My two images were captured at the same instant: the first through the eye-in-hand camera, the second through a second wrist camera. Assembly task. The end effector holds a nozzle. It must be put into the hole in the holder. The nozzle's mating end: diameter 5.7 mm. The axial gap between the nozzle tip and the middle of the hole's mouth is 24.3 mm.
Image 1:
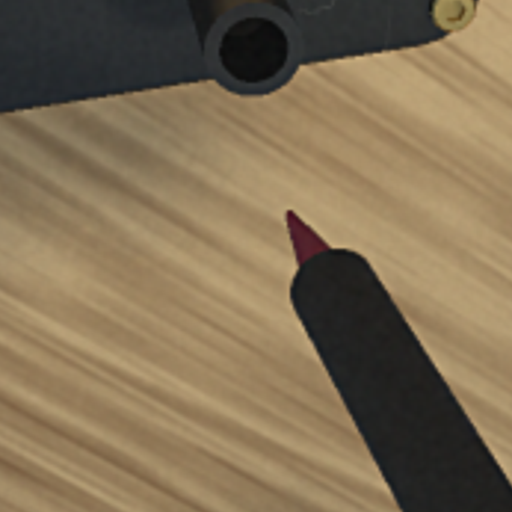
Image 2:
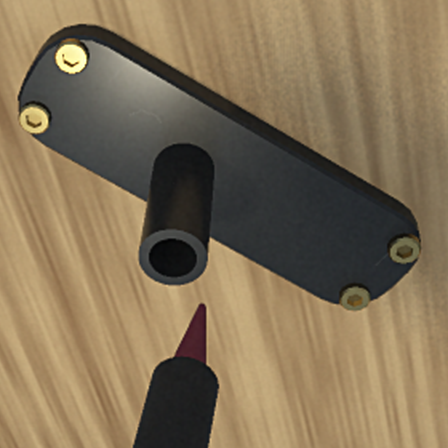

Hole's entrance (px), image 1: (254, 50)
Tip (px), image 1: (289, 214)
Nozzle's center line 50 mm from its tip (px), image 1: (428, 451)
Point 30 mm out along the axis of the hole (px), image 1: (289, 145)
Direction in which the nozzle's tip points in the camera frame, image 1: [-0.24, -0.37, 0.90]
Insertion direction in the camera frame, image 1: [-0.14, -0.37, 0.92]
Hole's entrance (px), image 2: (172, 258)
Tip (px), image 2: (202, 306)
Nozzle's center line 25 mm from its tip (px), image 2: (177, 415)
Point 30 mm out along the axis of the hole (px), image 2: (158, 373)
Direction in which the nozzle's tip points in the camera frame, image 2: [0.24, -0.55, 0.80]
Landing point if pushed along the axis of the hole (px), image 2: (209, 216)
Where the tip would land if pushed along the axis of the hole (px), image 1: (261, 132)
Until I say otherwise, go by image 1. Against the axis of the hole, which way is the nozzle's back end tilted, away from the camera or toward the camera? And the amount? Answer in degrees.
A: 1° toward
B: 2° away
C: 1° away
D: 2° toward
B
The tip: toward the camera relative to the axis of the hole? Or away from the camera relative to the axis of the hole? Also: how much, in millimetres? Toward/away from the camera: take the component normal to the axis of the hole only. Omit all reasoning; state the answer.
Away, 10.8 mm
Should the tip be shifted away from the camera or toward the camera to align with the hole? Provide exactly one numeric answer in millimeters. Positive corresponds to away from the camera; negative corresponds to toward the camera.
-10.8
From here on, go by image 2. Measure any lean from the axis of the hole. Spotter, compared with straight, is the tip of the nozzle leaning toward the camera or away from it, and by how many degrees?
Away from the camera, 3°
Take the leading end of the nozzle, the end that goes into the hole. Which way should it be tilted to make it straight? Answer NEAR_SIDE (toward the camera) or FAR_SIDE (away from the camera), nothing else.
NEAR_SIDE
